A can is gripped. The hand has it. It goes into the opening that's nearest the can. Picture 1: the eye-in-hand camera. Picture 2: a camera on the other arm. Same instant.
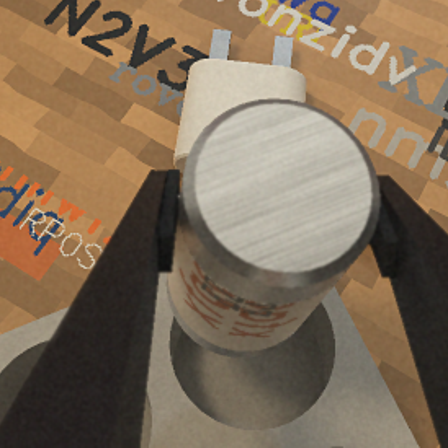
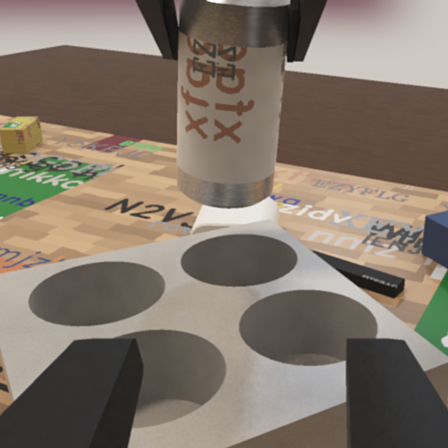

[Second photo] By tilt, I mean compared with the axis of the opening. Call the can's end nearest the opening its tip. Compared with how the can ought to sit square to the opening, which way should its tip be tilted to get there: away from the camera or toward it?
Toward it

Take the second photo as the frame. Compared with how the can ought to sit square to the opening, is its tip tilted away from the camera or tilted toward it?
Away from the camera

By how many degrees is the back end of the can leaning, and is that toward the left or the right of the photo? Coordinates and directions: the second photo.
5°, toward the right.

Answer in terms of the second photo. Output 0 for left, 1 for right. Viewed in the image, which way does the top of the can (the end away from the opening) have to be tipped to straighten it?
0

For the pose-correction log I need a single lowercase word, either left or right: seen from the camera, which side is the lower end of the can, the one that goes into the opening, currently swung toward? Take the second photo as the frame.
left

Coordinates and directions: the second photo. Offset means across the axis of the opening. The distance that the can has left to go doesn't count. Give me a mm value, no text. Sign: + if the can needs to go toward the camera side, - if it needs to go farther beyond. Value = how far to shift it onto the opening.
6.7

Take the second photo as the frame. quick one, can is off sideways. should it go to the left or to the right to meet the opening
to the right

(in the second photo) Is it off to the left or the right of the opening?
left
